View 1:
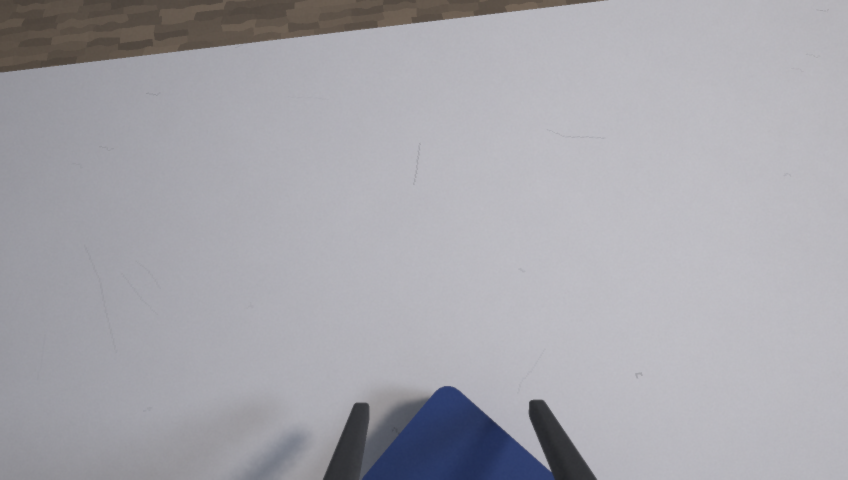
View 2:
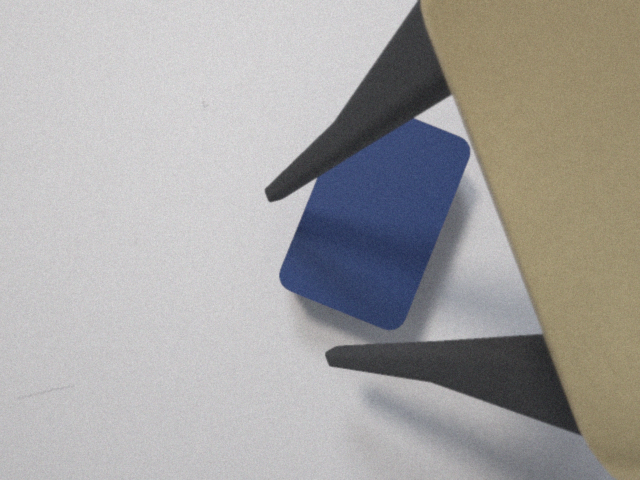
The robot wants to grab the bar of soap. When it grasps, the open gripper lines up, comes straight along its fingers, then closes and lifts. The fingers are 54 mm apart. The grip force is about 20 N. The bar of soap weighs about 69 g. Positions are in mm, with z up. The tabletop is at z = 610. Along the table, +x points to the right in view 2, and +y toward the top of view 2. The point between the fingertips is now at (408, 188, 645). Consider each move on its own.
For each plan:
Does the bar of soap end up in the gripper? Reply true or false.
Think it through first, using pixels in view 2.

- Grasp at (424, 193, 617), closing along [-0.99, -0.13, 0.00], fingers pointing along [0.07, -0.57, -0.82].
Open fingertips: (279, 267) and (411, 250)
Their height above the table: 7 mm
Way in: a finger hits the bar of soap at (418, 211).
Answer: false

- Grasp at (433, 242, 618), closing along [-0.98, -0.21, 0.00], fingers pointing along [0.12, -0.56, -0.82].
Open fingertips: (303, 151) and (433, 123)
Their height above the table: 8 mm
Way in: clear.
The fingers overlap it by 19 mm from their tips.
They meet a corner or a slope.
That's too steep for friction to hold.
Answer: false
